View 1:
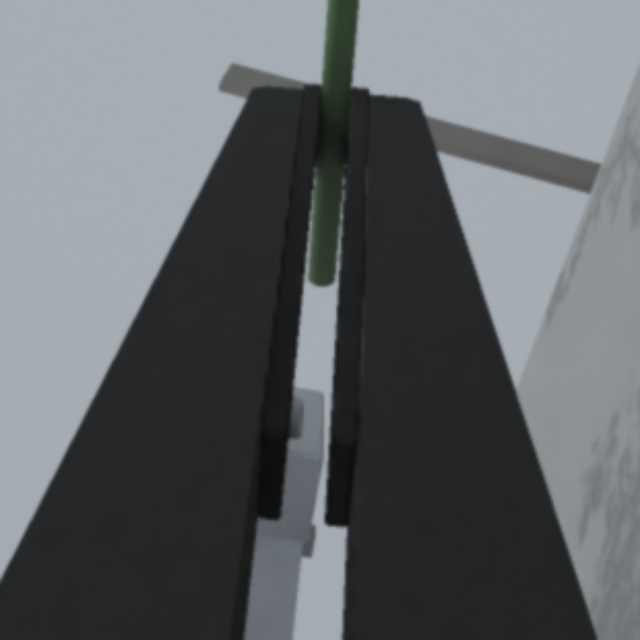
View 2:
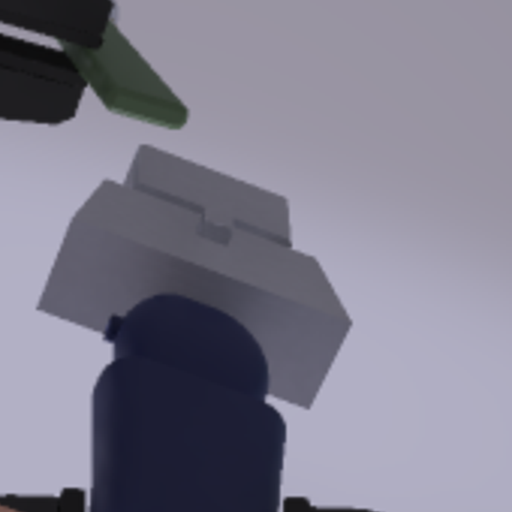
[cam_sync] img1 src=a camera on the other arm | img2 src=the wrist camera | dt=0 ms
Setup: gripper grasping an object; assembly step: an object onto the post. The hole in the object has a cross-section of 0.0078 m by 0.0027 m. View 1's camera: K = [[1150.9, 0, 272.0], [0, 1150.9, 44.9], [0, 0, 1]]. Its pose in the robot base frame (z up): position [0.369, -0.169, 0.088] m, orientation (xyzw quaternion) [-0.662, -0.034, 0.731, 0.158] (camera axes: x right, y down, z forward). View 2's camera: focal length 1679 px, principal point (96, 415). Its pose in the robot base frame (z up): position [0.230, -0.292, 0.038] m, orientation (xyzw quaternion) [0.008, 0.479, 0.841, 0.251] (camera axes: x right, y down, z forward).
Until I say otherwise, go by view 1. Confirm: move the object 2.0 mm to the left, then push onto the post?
Not yet. That move goes the wrong way. Swing the object's rear end 5.5° to the right and 16.2° away from the viewer, pivoting on its leading end. Shift the object 2.0 mm to the right. Then guide it straight on.
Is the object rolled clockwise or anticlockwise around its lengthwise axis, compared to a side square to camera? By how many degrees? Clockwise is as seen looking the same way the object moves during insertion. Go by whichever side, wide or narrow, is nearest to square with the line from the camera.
clockwise, 3.1°
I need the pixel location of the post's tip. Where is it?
(322, 263)
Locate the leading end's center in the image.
(288, 415)
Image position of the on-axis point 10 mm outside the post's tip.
(315, 355)
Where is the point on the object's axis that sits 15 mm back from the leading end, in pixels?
(262, 562)
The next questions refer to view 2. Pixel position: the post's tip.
(149, 110)
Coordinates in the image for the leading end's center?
(198, 209)
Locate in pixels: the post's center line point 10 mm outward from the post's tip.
(182, 151)
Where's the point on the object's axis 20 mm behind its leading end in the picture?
(193, 325)
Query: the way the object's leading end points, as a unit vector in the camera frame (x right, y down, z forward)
[0.07, -0.47, 0.88]
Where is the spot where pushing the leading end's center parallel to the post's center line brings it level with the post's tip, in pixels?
(139, 133)
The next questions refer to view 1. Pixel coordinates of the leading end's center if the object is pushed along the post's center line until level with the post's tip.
(298, 261)
